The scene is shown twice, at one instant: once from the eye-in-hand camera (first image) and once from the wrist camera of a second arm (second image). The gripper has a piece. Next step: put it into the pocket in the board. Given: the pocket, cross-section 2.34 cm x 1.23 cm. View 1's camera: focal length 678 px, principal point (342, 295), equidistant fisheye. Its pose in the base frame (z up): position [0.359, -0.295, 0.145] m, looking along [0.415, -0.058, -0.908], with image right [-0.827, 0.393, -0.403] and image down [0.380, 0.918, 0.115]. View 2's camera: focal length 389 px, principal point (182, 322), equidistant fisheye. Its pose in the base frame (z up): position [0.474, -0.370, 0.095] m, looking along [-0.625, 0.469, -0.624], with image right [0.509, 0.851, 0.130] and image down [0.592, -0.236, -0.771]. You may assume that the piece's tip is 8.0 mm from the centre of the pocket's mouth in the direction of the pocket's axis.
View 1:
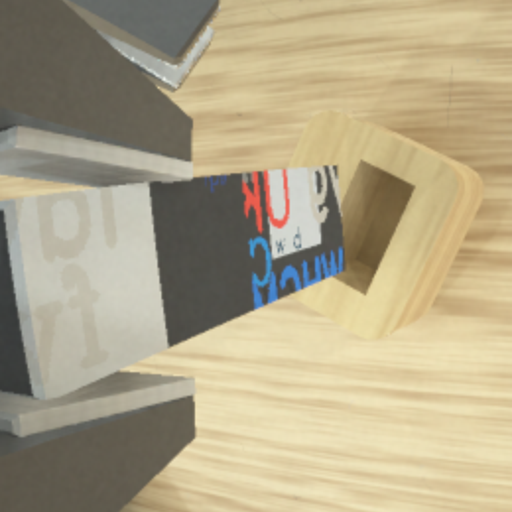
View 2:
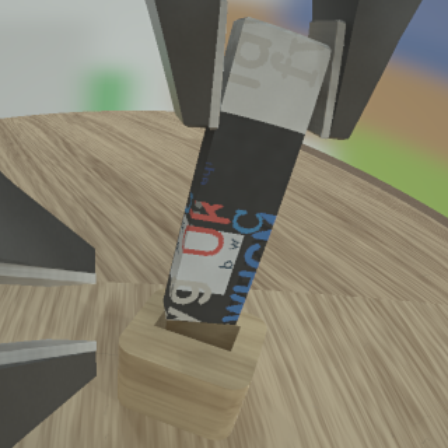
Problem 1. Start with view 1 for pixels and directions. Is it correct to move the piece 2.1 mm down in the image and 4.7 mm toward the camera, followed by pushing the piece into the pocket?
Not yet. Tilt the piece's tail end 5° up in the image, pivoting on its leading end. Twist it 28° clockwise, as seen from its tail end. Then make that move, and push it straight in.
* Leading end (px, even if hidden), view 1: (323, 218)
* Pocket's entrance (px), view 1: (363, 227)
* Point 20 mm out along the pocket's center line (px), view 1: (318, 230)
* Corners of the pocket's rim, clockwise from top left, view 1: (360, 159), (415, 186), (365, 295), (314, 266)
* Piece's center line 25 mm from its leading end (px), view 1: (254, 235)
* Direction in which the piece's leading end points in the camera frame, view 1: [0.40, -0.20, 0.90]
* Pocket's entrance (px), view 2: (198, 326)
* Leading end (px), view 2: (198, 314)
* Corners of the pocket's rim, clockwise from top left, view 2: (169, 303), (240, 326), (230, 351), (153, 325)
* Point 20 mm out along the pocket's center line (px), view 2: (210, 268)
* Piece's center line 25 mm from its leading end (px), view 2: (223, 233)
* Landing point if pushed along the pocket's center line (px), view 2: (194, 336)
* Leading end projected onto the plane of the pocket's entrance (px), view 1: (340, 217)
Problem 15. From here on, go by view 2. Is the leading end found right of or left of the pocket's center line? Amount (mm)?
Left, 0.6 mm
